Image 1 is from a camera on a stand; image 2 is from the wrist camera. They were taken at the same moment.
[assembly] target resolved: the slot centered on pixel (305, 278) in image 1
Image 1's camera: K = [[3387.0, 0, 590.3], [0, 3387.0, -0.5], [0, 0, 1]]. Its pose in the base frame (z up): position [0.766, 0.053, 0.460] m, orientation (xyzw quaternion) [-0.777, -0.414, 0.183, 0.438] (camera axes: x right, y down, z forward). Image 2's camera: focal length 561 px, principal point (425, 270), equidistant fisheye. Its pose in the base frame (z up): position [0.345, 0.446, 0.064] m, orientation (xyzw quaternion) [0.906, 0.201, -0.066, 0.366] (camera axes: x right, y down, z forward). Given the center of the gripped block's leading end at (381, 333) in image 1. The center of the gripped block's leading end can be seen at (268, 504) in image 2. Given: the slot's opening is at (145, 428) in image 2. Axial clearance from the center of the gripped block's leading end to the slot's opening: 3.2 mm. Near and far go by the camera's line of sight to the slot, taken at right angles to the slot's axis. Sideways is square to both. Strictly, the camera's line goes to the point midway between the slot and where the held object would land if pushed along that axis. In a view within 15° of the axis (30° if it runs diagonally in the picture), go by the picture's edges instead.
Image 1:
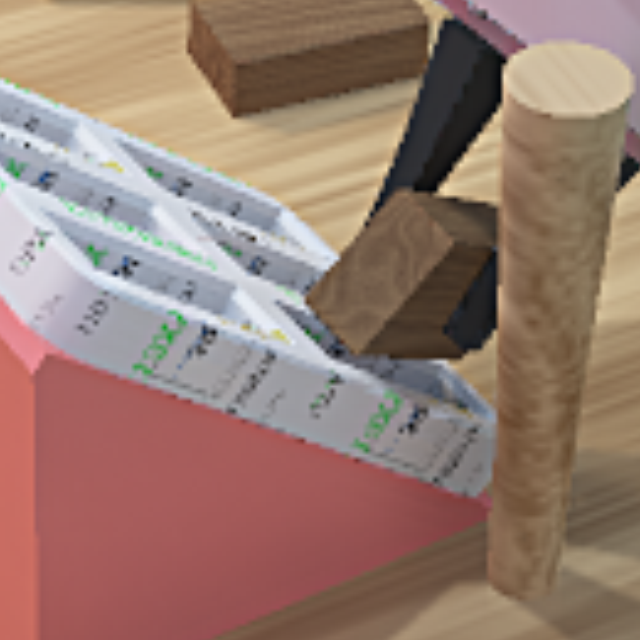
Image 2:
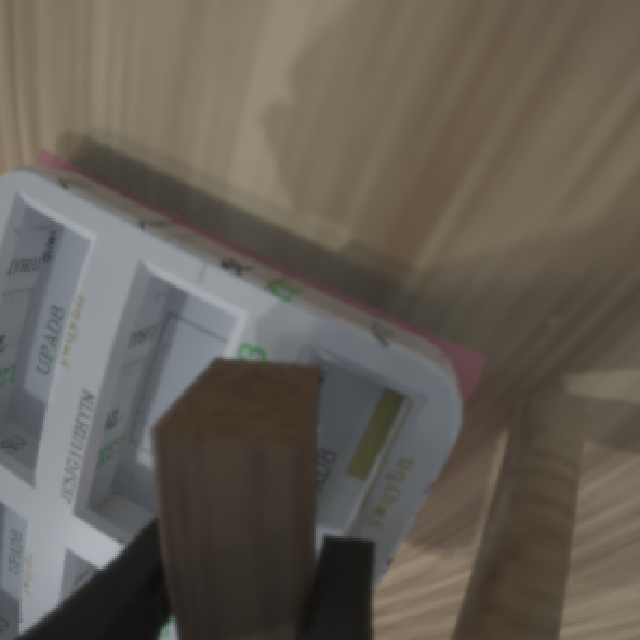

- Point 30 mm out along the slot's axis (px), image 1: (389, 158)
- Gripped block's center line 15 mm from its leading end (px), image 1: (430, 277)
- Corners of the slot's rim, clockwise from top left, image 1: (200, 222), (360, 288), (405, 332), (245, 268)
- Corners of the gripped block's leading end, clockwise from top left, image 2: (222, 360), (315, 368), (311, 615), (233, 607)
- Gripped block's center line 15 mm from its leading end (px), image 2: (253, 556)
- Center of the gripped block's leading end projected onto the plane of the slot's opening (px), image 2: (273, 495)
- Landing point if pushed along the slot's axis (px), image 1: (372, 346)
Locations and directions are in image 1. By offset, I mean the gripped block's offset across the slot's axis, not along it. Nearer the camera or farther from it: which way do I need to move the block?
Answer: Farther from it.
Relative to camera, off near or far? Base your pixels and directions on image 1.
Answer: Near
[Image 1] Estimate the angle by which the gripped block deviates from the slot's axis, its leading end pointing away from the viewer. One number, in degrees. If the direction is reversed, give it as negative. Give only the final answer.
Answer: 4
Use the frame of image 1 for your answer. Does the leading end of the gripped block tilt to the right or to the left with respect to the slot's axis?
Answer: Left
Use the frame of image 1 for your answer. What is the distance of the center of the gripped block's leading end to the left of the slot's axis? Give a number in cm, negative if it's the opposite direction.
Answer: -1.9
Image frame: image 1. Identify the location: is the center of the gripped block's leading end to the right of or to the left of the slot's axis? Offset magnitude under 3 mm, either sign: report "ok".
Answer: Right
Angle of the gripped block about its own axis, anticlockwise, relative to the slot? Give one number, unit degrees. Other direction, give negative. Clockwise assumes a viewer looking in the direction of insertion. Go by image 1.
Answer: 19
